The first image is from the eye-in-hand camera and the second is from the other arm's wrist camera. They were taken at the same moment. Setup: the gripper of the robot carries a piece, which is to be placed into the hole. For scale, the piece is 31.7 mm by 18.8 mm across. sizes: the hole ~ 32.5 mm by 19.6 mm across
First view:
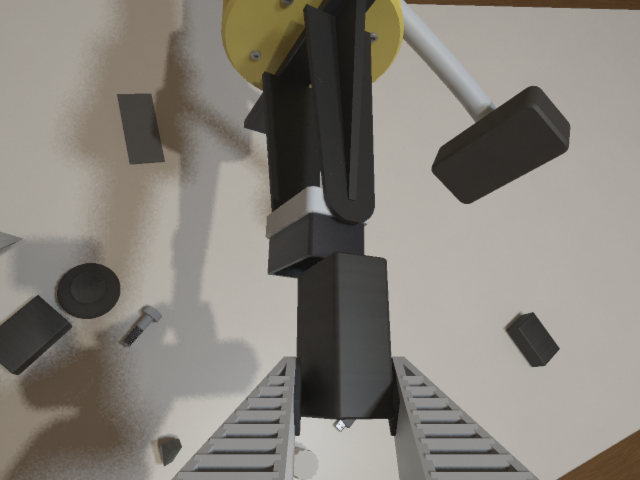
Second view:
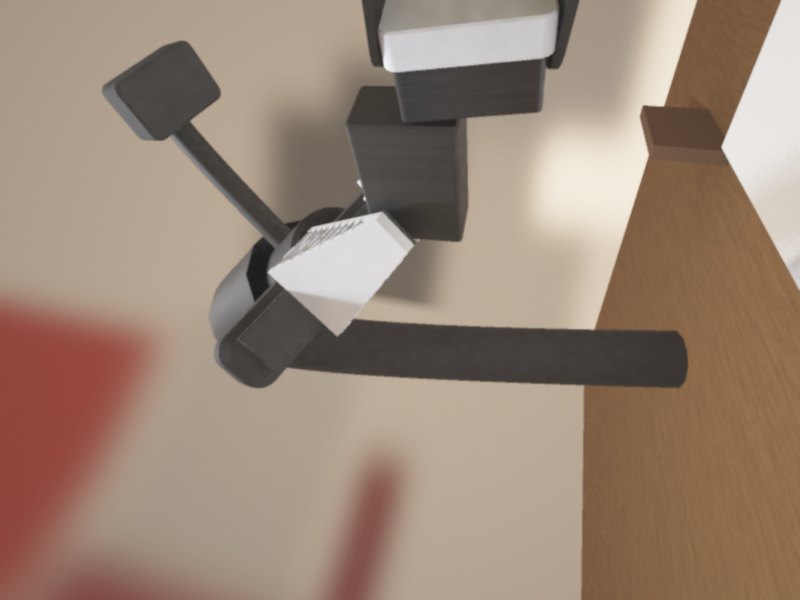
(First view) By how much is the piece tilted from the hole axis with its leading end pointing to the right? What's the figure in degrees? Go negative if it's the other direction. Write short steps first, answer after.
Leading end at (339, 266)
30 mm back along its center line: (340, 358)
If it were straight, that would be at (338, 359)
The difference has a component of 1.9 px to the right
At about 3.17 px/mm, that's 1.9 / 3.17 = 0.6 mm
Its rear end leans asin(0.6 / 30) = 1° that way, so its leading end points to the left
Answer: -1
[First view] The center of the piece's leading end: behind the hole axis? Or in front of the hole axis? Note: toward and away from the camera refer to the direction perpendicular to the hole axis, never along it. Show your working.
The first view: leading end at (339, 266), hole at (313, 269)
The second view: leading end at (405, 105), hole at (471, 90)
Let g be the gap along the axis, d the offset away from the first view's camera, and s the offset to the right in the first view
s ≈ 9.2 mm
In the first view it looks -1.0 mm out along the axis: 0.97 g + 0.23 d - 0.01 s = -1.0
In the second view it looks -18.2 mm across the axis (right is positive): 0.83 d - 0.55 s = -18.2
Solving: g = 2.8 mm, d = -15.8 mm
Answer: in front
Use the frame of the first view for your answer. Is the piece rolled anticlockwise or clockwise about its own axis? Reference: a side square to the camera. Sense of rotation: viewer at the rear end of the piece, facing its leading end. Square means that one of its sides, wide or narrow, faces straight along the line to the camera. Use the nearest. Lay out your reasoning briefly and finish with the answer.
Across its leading end, its midline runs from (315, 263) to (362, 269)
Square to the camera, that would run from (313, 267) to (365, 266)
So it's rolled about 27° clockwise
Answer: clockwise
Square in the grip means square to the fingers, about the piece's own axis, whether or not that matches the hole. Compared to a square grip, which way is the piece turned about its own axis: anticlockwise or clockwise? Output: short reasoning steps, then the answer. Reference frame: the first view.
Across its leading end, its midline runs from (315, 263) to (362, 269)
Square in the fingers, that would run from (313, 266) to (365, 266)
So it's rolled about 24° clockwise
Answer: clockwise
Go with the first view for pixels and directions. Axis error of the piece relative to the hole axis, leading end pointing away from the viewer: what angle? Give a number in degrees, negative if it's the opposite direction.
2
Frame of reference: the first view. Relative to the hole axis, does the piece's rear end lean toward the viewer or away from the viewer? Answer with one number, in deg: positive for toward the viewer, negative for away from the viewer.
2
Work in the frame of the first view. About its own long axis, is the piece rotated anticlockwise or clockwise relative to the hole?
anticlockwise
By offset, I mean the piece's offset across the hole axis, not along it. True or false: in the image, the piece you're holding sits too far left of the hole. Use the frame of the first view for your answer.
False
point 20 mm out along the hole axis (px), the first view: (312, 323)
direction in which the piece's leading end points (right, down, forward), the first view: [0.00, -0.94, 0.33]
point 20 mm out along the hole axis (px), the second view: (474, 150)
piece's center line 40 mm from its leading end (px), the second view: (419, 206)
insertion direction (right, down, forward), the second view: [-0.16, -0.55, -0.82]
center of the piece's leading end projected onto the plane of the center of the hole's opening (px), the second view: (403, 96)
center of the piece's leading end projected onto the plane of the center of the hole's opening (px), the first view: (339, 258)
